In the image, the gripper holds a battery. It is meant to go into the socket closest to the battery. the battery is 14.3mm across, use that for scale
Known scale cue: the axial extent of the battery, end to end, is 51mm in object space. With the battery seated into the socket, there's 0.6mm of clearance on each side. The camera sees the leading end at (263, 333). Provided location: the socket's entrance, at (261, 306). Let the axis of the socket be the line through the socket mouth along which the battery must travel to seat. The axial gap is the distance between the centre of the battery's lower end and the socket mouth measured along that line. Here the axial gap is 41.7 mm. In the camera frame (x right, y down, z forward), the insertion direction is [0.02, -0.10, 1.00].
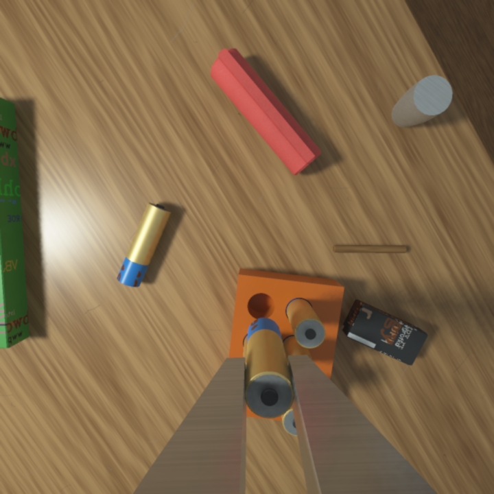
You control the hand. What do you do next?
It's lined up and straight, so guide it straight in.
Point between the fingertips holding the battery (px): (267, 371)
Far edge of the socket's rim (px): (262, 319)
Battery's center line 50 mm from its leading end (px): (269, 395)
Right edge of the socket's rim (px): (274, 305)
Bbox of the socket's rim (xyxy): [247, 293, 274, 319]
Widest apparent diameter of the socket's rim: 27 px
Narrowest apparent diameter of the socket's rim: 26 px
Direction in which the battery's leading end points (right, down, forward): [0.02, -0.10, 1.00]
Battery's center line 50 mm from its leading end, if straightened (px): (270, 396)
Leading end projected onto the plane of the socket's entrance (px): (261, 306)
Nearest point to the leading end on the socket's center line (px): (263, 332)
